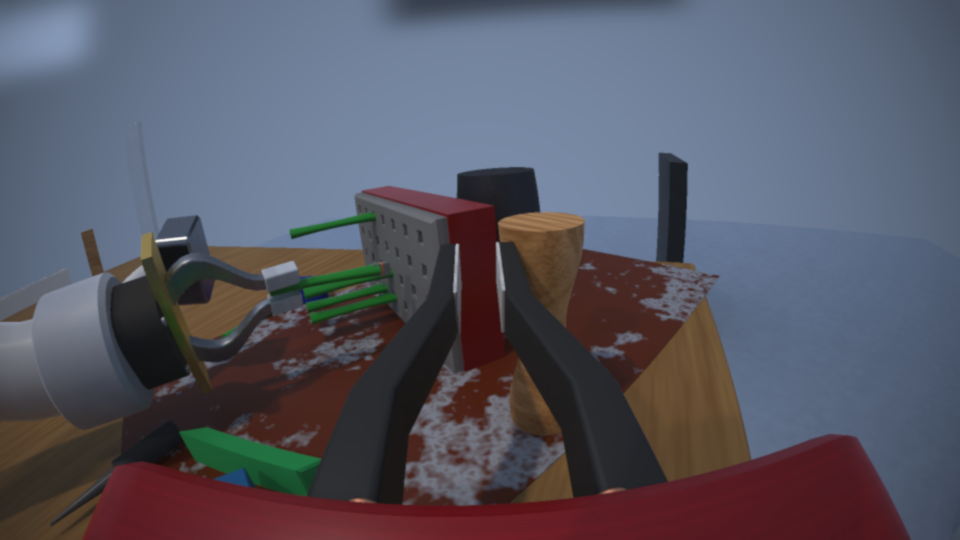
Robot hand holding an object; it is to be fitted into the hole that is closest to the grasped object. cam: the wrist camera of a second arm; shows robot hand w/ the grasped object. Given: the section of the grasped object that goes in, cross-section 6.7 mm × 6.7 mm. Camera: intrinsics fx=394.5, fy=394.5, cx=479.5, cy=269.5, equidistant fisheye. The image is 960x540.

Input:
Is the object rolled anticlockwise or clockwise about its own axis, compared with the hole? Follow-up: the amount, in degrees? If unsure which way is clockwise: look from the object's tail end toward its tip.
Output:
Hard to tell from this view: probably between 10.0 degrees clockwise and 29.0 degrees anticlockwise. A closer look or another angle would help.
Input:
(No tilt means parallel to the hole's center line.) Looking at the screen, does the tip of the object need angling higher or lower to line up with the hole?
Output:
Higher
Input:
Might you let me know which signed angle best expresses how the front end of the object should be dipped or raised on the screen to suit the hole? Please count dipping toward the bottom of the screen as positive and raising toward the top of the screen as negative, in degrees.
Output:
-3.6°
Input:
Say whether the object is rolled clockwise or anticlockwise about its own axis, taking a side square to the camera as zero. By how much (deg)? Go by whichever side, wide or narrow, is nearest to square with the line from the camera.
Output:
Unclear from this view: probably between 20.0 degrees clockwise and 19.0 degrees anticlockwise. I'd look again from closer, or from another side.
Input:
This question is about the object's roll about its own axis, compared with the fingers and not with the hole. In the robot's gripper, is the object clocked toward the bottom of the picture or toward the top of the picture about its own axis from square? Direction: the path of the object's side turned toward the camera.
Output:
up
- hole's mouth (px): (409, 261)
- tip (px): (389, 267)
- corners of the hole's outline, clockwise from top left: (406, 254), (410, 256), (412, 268), (408, 265)
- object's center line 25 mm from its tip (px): (345, 275)
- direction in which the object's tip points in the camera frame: [0.88, -0.18, 0.44]
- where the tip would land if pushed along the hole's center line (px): (410, 262)
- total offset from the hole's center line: 1.7 mm
